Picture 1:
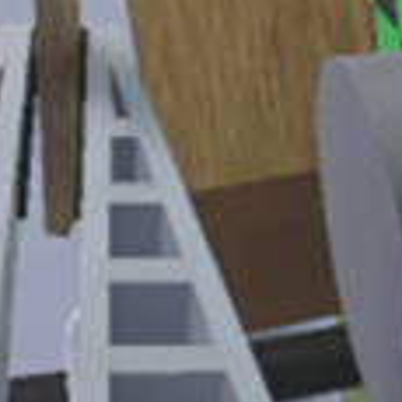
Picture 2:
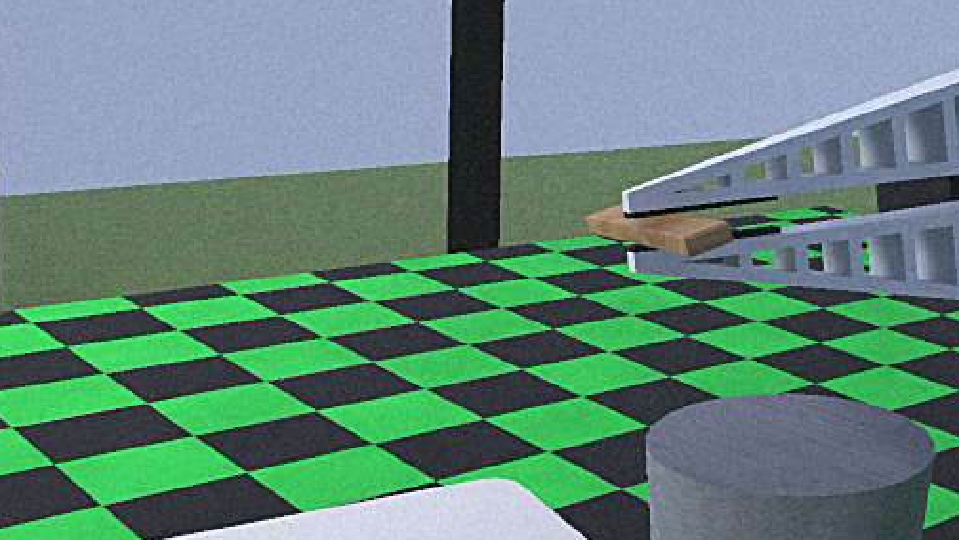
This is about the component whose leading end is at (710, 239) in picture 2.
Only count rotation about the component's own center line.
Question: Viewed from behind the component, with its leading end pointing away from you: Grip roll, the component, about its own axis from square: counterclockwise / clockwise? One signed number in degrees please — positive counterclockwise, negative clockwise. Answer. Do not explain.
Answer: -12
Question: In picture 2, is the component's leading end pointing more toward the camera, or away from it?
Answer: toward
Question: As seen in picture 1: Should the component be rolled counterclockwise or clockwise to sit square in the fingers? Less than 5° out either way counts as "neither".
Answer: counterclockwise
